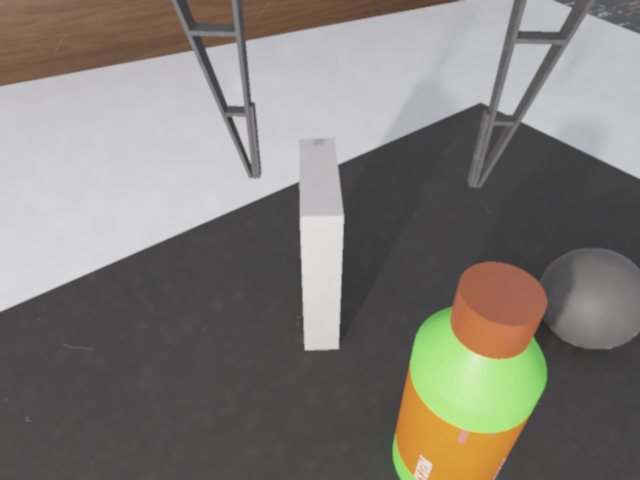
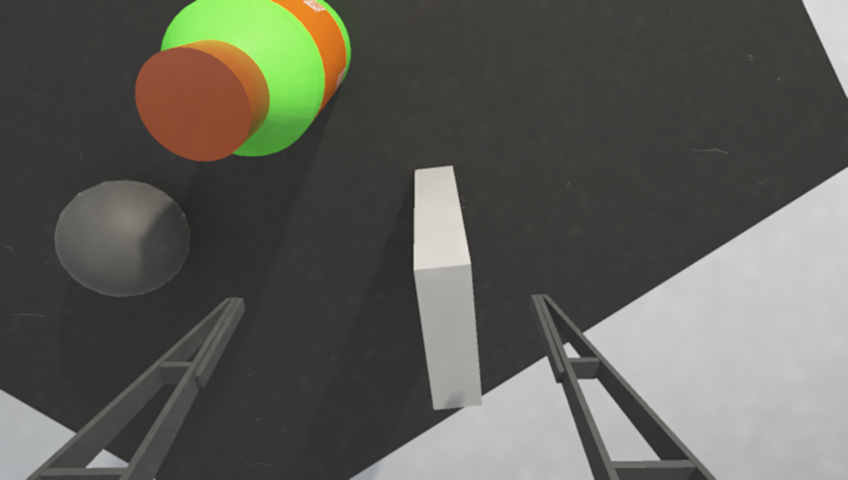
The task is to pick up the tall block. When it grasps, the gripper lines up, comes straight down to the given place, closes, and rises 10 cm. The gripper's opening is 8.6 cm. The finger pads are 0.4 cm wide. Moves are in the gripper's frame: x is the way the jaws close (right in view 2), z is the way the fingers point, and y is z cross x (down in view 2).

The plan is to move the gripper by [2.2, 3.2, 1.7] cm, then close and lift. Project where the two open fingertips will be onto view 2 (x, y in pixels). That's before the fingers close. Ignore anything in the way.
[336, 348] and [574, 345]

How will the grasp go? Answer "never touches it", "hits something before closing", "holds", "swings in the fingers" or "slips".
never touches it

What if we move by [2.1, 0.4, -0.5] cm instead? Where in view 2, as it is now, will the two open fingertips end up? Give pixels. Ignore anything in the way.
[312, 325] and [603, 322]

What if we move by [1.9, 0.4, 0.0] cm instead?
[309, 313] and [591, 310]

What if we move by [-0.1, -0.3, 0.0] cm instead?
[239, 295] and [527, 292]

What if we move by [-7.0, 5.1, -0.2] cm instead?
[65, 430] and [316, 427]
